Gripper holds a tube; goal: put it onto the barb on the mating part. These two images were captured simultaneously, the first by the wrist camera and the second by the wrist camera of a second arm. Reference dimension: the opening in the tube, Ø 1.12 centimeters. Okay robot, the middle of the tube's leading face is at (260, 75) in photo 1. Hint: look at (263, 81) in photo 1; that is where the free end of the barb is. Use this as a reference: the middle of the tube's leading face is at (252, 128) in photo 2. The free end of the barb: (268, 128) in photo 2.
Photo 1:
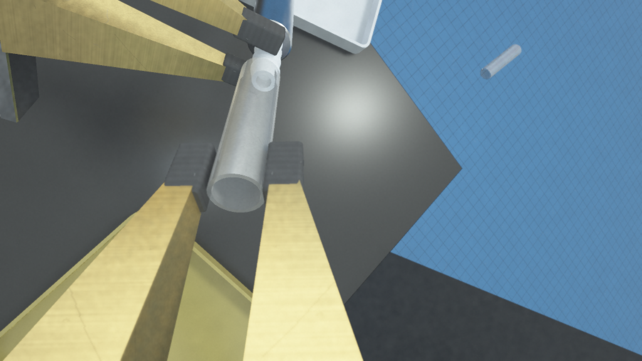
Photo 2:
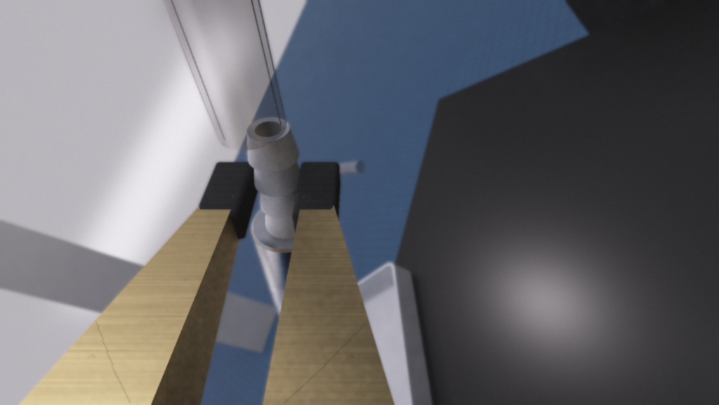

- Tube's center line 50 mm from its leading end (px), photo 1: (239, 179)
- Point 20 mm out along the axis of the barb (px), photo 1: (258, 116)
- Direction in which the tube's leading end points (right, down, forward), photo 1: [-0.02, -0.72, 0.70]
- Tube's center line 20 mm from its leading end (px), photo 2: (219, 22)
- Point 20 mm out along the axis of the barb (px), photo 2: (247, 25)
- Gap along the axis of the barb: 1.4 mm
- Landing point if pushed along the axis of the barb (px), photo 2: (253, 134)
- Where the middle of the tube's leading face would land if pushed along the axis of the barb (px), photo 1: (261, 73)

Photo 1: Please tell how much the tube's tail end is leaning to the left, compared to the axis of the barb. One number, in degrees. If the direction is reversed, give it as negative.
1

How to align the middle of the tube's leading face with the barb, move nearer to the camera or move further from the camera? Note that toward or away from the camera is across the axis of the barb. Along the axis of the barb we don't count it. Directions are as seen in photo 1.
Further

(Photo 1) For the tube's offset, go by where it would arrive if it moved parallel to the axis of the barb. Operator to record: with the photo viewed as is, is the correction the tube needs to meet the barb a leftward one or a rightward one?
Rightward

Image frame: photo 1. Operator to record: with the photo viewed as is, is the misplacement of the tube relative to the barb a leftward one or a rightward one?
Leftward

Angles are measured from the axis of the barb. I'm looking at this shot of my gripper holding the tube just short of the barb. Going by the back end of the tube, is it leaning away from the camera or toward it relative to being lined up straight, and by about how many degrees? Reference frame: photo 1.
Toward the camera, 3°

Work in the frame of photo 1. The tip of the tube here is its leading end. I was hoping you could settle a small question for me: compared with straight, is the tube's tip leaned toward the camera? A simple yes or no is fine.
No
